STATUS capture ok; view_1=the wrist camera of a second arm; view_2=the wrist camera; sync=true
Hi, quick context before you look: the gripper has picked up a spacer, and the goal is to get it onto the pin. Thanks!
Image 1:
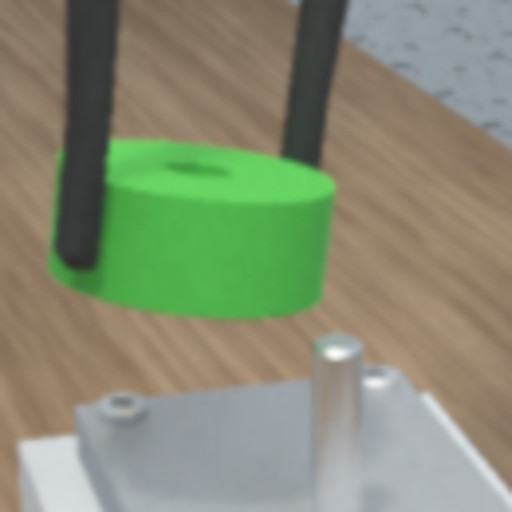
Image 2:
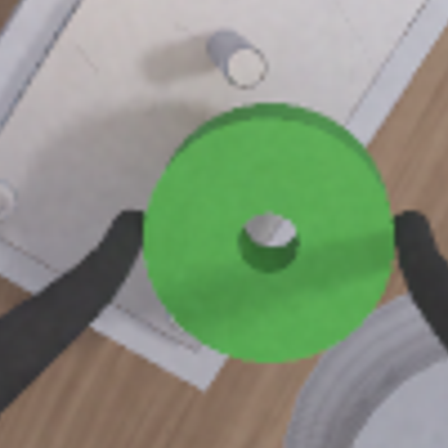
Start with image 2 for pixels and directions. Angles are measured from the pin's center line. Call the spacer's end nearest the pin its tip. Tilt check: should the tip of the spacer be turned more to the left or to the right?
left
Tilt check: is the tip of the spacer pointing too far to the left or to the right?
right
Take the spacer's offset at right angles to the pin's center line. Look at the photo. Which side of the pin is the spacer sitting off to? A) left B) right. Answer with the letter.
B
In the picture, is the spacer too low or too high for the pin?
It's too low in the picture.
